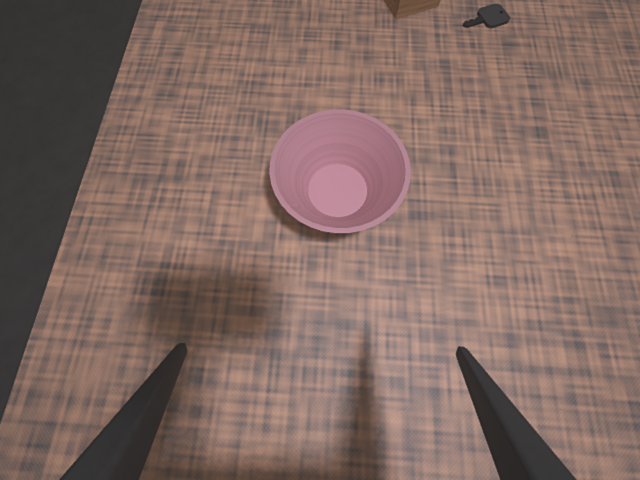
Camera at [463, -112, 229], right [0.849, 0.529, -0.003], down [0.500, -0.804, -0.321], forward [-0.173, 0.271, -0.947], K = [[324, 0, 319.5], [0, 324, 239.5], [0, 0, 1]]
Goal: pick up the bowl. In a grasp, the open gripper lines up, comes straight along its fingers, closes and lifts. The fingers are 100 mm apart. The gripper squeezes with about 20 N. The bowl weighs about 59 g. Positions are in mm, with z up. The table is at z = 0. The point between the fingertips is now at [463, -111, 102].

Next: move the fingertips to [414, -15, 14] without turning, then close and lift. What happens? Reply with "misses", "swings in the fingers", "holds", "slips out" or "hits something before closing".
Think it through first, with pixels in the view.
Open fingertips: [265, 193] and [402, 195]
Their height above the table: 14 mm
Way in: clear.
The fingers overlap it by 39 mm from their tips.
They meet a corner or a slope.
That's too steep for friction to hold.
Answer: slips out

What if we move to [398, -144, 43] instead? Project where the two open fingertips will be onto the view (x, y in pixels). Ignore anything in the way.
[98, 336] and [279, 338]

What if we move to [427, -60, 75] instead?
[217, 219] and [413, 221]
